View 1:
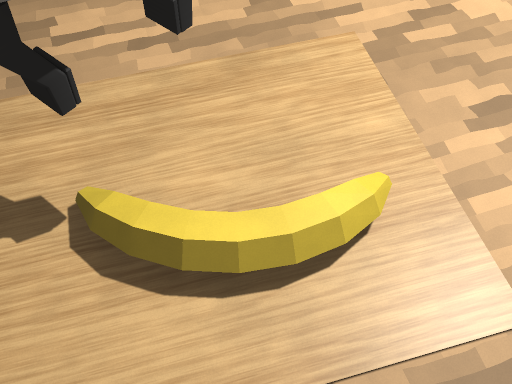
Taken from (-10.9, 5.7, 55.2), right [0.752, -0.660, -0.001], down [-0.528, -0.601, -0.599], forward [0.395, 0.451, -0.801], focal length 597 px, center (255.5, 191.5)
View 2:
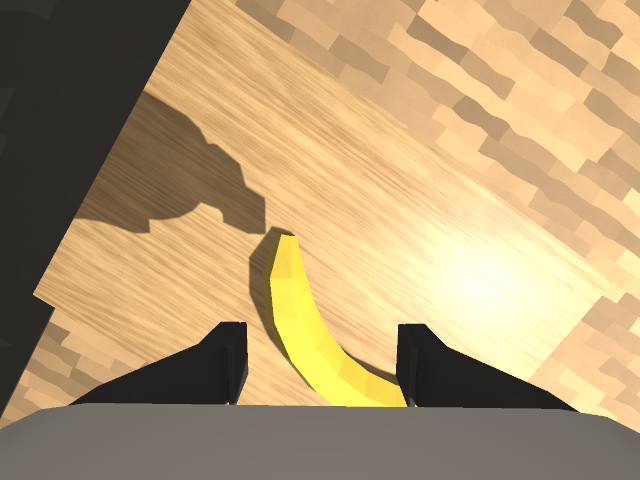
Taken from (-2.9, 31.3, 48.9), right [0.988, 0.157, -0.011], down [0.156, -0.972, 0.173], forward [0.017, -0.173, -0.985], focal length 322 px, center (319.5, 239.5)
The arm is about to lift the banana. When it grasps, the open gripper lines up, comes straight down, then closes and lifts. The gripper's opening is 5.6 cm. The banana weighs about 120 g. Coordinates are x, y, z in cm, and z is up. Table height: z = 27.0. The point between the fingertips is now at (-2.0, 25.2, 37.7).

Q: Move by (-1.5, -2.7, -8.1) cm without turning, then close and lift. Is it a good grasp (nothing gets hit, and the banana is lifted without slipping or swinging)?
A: No

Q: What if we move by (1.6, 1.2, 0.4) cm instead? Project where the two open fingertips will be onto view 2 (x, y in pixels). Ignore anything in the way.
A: (294, 330) and (451, 331)

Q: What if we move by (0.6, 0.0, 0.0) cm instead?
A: (264, 350) and (413, 352)
